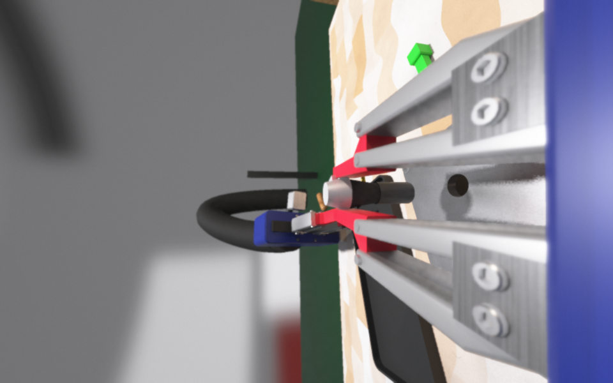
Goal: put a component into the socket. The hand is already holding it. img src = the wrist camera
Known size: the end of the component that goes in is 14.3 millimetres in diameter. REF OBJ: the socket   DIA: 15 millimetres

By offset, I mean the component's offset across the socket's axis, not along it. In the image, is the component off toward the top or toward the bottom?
Bottom
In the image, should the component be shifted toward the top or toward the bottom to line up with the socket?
Toward the top
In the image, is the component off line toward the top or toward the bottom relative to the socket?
Toward the bottom
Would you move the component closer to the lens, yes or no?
Yes
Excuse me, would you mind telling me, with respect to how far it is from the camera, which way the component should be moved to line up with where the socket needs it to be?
Nearer the camera
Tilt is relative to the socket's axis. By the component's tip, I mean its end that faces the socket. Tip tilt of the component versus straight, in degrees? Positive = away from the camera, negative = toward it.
-4°
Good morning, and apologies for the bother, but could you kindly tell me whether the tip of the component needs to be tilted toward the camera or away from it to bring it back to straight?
Away
